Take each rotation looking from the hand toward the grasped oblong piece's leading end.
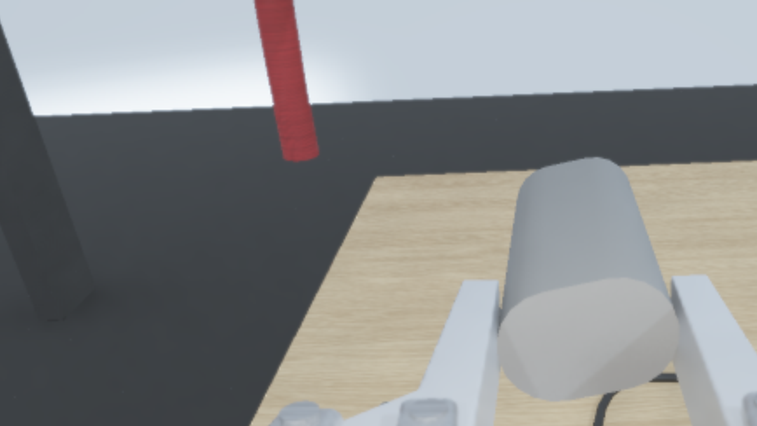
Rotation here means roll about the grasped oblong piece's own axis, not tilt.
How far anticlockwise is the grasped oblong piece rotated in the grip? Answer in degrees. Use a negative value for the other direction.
11.2
